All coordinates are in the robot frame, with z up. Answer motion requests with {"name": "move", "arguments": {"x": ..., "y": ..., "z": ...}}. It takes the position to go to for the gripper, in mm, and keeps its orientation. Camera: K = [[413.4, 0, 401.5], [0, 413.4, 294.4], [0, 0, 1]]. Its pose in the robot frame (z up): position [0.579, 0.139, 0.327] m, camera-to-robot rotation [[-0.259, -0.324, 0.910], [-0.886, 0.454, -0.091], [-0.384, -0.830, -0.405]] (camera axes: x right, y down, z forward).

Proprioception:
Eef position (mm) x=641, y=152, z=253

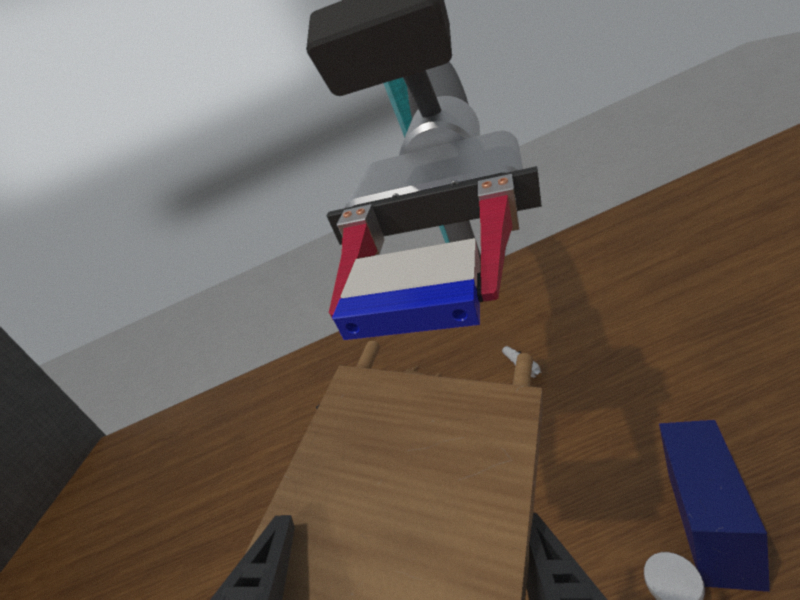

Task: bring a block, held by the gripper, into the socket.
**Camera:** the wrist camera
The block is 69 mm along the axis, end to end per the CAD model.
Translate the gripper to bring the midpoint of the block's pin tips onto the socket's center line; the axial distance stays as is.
{"name": "move", "arguments": {"x": 656, "y": 173, "z": 238}}
